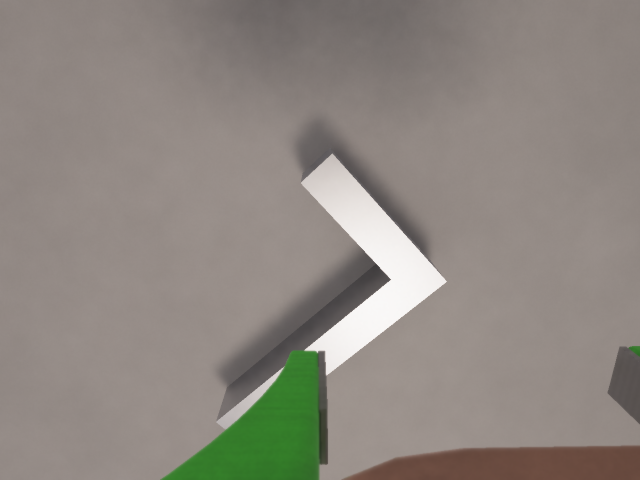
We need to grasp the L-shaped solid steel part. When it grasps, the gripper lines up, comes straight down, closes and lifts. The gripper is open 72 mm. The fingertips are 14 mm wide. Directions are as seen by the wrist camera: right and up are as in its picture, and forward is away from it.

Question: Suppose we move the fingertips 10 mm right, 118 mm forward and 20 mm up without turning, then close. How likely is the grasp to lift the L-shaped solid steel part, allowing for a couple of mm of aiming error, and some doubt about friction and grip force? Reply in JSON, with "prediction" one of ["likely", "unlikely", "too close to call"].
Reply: {"prediction": "too close to call"}
